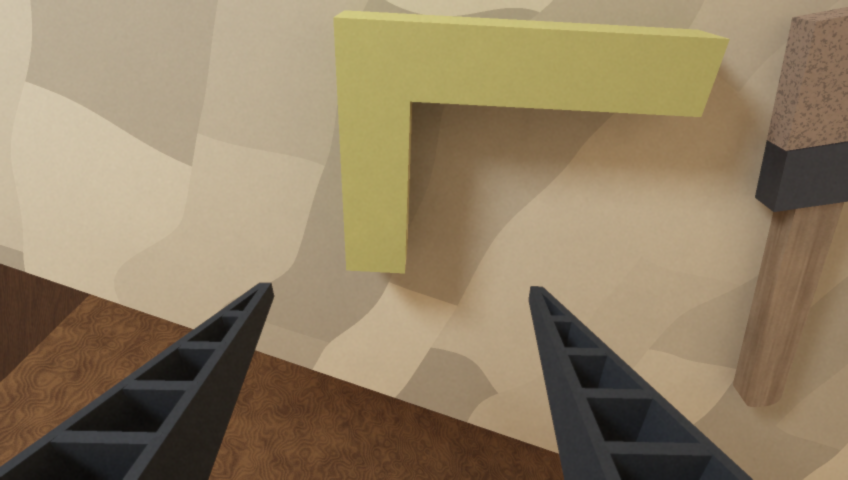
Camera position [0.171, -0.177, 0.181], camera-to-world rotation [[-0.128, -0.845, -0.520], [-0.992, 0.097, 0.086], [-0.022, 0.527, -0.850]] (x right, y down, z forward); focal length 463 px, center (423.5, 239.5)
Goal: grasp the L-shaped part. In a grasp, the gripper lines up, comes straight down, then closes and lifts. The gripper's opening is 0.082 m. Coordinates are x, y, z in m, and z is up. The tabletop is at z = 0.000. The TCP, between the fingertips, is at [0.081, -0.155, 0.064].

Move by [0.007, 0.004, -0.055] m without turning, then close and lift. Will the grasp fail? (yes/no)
no

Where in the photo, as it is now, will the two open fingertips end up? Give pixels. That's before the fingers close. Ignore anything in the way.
[297, 194] and [495, 196]

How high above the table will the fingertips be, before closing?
0.008 m

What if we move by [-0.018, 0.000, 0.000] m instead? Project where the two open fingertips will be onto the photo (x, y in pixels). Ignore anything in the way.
[288, 331] and [529, 335]

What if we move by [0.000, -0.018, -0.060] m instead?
[355, 199] and [547, 201]

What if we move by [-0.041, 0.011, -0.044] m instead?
[304, 303] and [487, 305]

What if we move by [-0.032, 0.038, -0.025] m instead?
[224, 320] and [424, 323]

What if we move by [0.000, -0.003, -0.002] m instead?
[283, 284] and [537, 287]

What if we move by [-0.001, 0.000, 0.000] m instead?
[273, 291] and [529, 294]

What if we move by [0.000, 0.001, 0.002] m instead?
[269, 293] and [528, 297]
